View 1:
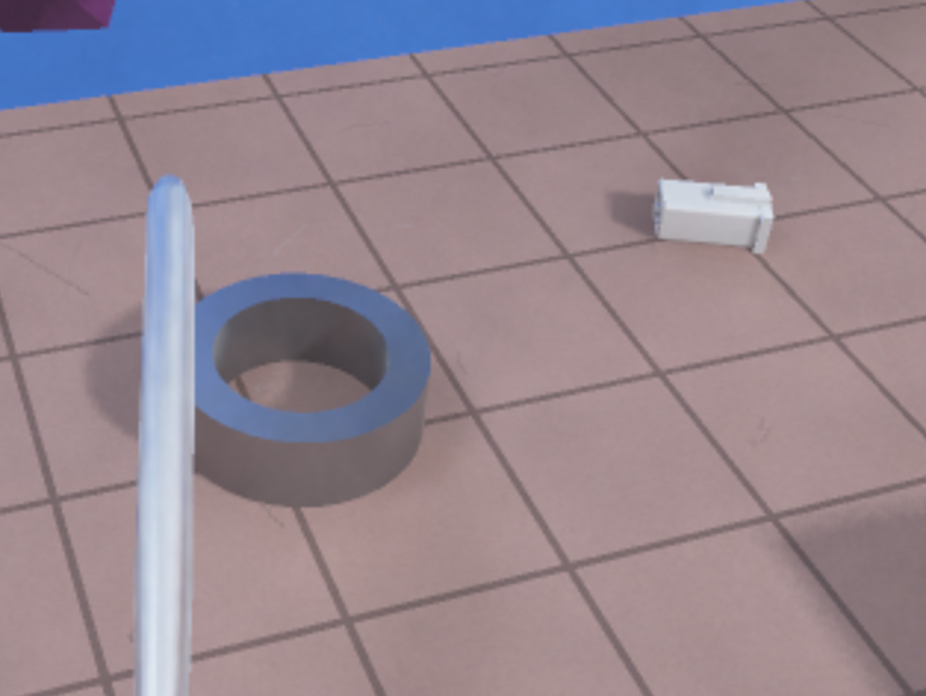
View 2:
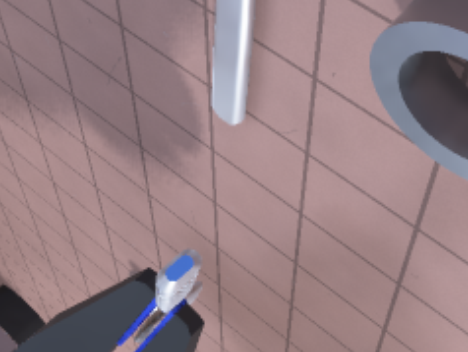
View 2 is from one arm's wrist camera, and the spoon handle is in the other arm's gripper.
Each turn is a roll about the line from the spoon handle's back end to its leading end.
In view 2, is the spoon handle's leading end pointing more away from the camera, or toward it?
Toward

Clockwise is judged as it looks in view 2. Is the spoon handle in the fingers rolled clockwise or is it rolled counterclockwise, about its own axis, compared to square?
Clockwise

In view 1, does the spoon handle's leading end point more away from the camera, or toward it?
Away
